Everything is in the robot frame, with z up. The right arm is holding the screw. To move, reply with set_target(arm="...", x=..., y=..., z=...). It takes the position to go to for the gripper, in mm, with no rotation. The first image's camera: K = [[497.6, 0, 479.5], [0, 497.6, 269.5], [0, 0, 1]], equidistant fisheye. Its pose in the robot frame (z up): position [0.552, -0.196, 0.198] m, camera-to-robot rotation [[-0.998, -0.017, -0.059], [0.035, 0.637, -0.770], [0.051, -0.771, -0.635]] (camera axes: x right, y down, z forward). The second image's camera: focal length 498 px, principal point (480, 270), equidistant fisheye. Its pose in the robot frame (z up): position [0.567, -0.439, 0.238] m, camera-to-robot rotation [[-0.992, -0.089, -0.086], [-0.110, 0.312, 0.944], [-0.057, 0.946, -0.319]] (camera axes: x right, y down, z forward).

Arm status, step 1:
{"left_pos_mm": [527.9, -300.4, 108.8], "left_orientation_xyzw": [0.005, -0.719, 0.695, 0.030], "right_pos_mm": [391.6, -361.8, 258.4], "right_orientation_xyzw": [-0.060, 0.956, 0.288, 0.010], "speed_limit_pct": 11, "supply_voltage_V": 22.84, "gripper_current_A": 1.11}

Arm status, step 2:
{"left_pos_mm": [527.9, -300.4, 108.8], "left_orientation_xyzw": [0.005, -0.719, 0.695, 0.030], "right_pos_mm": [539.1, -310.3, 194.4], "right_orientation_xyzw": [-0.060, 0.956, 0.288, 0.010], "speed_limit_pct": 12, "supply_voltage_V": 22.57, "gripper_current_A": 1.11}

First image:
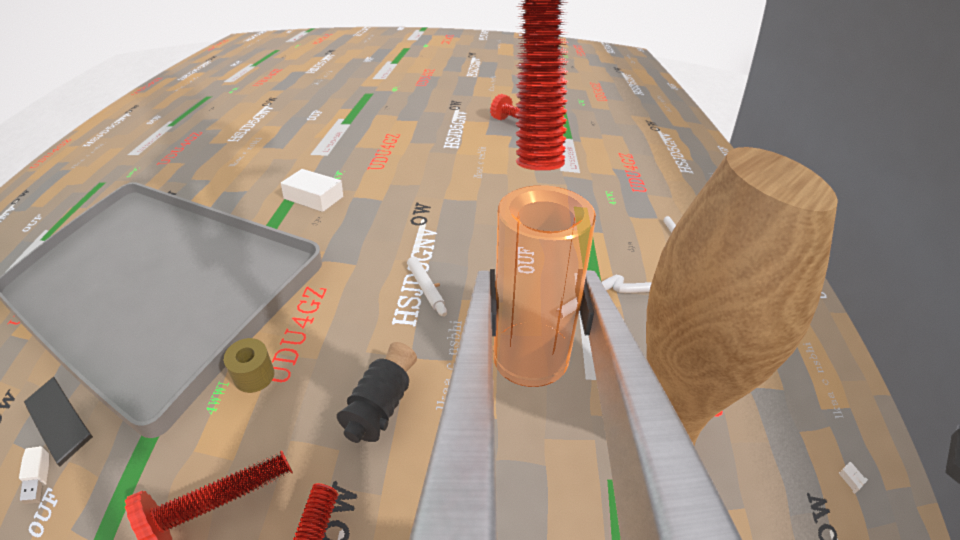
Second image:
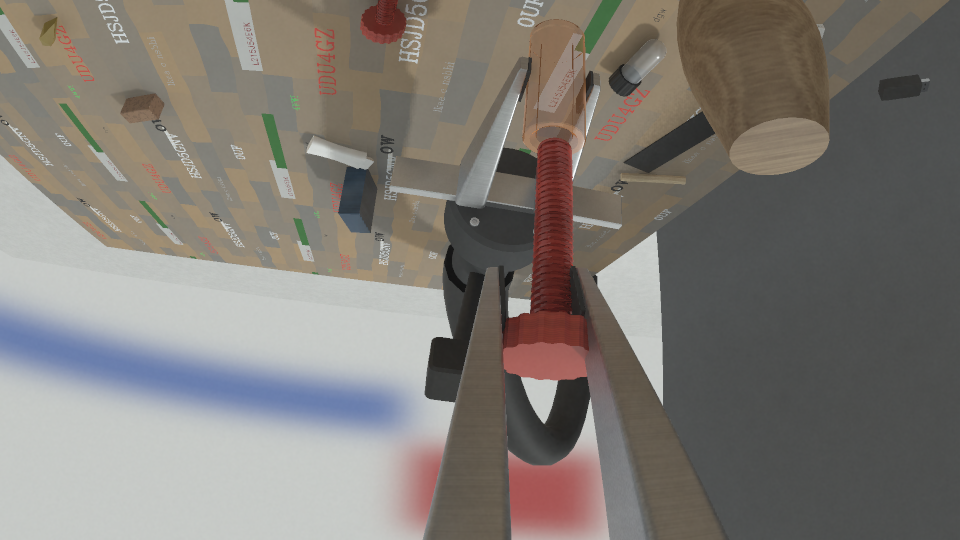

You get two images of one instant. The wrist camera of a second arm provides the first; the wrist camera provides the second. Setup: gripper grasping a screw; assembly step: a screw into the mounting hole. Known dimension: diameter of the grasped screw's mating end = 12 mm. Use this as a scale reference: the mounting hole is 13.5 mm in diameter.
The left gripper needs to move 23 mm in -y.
set_target(arm="left", x=527.9, y=-323.4, z=108.8)
